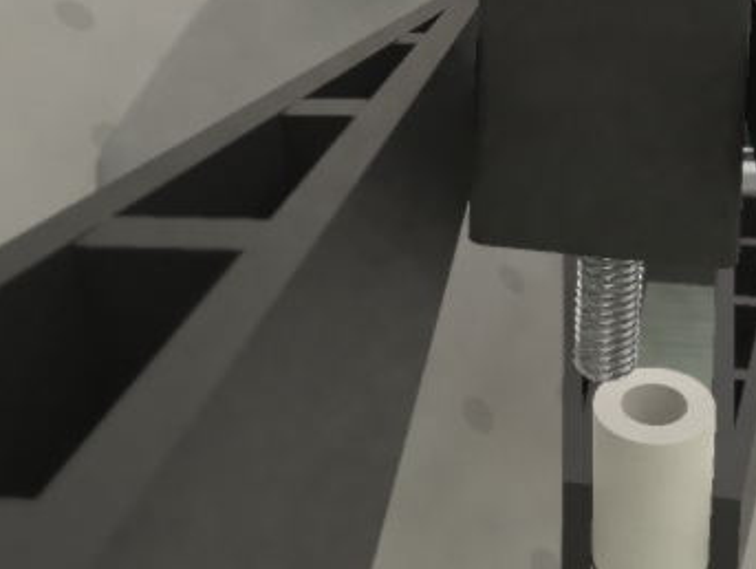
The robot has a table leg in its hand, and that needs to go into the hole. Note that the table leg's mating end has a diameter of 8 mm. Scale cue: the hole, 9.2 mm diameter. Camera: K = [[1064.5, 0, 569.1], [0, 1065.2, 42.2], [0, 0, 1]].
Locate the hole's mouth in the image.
(654, 404)

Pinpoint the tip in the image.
(605, 364)

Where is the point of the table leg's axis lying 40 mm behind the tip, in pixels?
(619, 66)

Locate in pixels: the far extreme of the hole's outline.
(653, 383)

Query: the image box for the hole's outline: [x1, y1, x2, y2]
[620, 383, 687, 425]

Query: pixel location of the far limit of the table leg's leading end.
(606, 345)

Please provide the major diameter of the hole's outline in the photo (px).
67 px

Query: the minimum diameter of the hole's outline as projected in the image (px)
41 px

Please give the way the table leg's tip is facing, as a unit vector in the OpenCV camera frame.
[-0.03, 0.94, 0.33]

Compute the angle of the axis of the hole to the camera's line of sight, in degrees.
54°

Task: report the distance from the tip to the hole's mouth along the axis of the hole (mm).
12 mm

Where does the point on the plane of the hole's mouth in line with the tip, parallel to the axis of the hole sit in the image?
(604, 442)

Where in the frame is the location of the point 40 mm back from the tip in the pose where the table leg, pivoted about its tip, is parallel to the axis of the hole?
(608, 63)

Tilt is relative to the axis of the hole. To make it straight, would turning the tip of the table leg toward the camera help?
Yes

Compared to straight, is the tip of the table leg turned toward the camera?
No

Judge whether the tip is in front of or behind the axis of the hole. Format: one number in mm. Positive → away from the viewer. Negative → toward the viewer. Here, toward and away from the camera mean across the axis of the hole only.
-8

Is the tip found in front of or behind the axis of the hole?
in front

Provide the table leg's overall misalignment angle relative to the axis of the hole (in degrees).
2°
